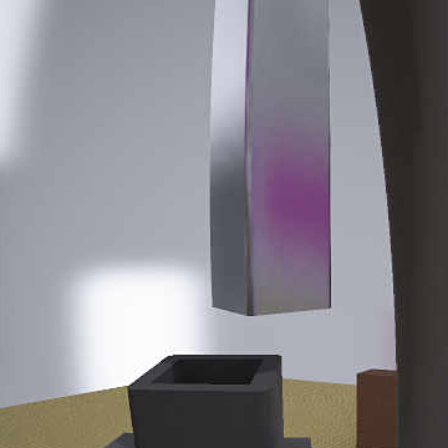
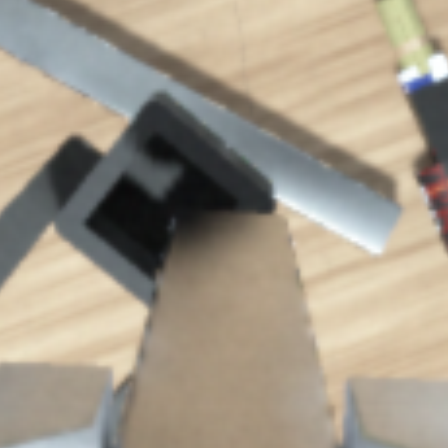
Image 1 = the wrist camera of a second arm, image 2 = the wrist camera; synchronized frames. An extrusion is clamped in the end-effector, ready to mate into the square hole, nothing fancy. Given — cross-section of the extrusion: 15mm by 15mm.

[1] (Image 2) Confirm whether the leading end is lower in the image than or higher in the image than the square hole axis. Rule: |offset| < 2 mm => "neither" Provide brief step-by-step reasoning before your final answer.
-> Leading end at [227, 269], square hole at [164, 216]
Gap along the axis ≈ 10.4 mm
Pushed straight in, it lands at [228, 257]
Its miss has a component of 41.9 px down in the image
Scale that way ≈ 7.41 px/mm
Offset = 41.9 / 7.41 = 5.7 mm
Answer: lower
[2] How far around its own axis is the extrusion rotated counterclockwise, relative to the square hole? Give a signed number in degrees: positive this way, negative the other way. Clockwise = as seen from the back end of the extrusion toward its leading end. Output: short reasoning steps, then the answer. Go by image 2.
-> Across its leading end, its midline runs from [170, 265] to [284, 273]
Matched to the square hole, that would run from [183, 232] to [271, 305]
So it's rolled about 36° counterclockwise
Answer: 36
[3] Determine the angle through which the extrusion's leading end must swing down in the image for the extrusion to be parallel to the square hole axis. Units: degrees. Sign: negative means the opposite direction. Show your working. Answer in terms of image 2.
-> Leading end at [227, 269]
50 mm back along its center line: [226, 340]
If it were straight, that would be at [223, 341]
The difference has a component of 0.8 px up in the image
At about 9.48 px/mm, that's 0.8 / 9.48 = 0.1 mm
Its back end leans asin(0.1 / 50) = 0° that way
Answer: 0
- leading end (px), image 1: [269, 307]
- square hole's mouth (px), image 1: [210, 370]
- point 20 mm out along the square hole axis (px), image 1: [205, 250]
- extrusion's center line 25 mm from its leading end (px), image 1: [268, 155]
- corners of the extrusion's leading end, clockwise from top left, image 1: [210, 306], [285, 299], [333, 308], [249, 316]
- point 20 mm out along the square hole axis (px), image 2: [158, 235]
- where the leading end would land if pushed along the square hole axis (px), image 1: [271, 368]
